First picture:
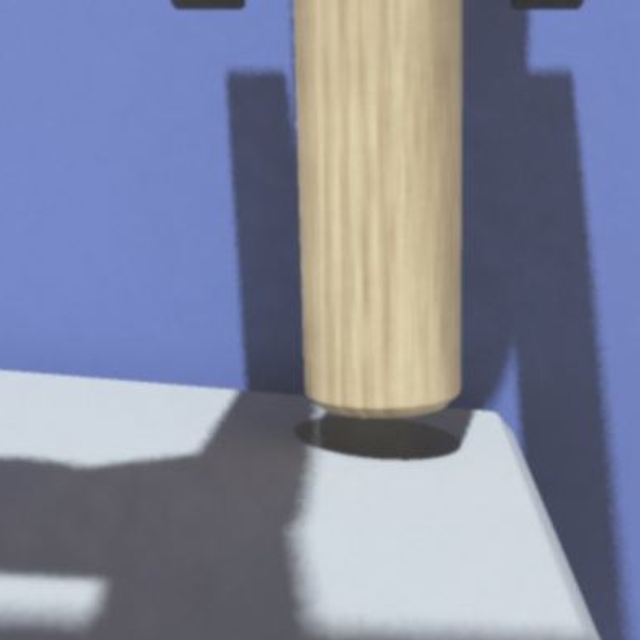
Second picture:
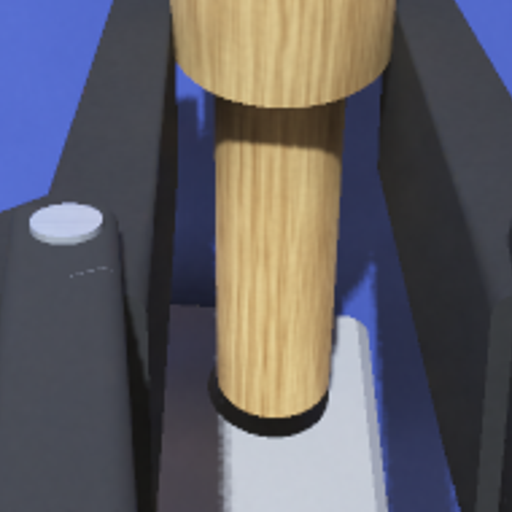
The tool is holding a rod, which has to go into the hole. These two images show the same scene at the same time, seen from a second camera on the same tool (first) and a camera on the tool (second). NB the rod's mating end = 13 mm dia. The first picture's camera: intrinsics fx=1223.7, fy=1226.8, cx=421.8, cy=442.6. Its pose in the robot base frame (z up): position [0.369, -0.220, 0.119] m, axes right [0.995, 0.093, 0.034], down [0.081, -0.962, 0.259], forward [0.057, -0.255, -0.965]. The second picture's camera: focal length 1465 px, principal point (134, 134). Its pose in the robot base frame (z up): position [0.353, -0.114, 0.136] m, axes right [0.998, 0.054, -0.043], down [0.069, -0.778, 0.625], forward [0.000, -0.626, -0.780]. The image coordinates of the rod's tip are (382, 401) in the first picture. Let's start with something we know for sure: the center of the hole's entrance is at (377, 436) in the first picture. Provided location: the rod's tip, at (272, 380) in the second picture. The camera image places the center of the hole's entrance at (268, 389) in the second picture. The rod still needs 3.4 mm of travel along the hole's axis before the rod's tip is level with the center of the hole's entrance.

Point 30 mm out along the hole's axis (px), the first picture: (409, 72)
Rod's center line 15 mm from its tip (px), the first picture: (380, 220)
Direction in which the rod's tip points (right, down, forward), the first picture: [0.00, 0.96, 0.27]
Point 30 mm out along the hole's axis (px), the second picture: (299, 201)
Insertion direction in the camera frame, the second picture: [-0.05, 0.78, 0.63]
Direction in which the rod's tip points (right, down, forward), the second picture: [0.04, 0.78, 0.63]
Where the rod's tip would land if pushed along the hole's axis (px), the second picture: (269, 399)
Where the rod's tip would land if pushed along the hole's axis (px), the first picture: (379, 441)
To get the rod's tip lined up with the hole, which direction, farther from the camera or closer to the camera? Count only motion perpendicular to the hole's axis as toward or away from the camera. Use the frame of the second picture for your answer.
Farther
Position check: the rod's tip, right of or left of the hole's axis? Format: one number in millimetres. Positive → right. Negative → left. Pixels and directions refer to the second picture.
0
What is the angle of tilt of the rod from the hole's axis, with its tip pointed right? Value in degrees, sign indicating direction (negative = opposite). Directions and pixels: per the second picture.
5.4
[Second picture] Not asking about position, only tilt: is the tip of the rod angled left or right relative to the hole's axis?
Right
